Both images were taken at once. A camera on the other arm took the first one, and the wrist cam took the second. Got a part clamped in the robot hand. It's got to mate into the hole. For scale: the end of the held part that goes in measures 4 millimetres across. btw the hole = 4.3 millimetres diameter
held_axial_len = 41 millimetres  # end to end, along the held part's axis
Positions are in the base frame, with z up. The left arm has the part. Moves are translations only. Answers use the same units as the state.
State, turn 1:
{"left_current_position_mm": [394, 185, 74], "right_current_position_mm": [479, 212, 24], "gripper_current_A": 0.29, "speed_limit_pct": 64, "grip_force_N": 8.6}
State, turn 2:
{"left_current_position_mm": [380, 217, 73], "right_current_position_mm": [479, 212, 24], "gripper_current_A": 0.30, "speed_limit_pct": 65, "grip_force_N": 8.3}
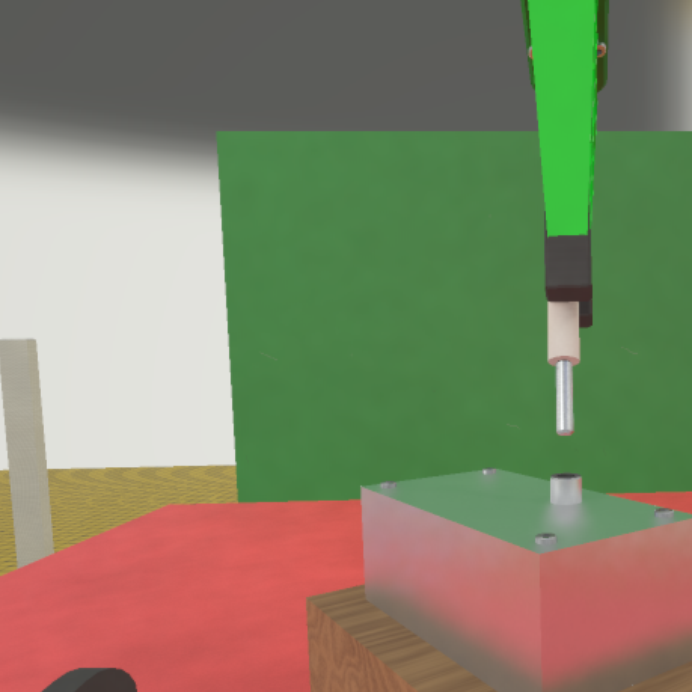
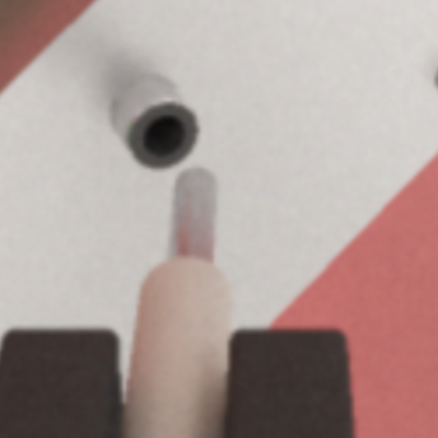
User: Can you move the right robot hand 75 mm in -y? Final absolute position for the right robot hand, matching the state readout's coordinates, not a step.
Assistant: [479, 137, 24]

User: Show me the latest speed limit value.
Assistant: 65%

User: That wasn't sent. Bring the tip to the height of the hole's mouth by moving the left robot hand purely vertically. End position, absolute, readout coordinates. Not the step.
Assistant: [380, 217, 63]
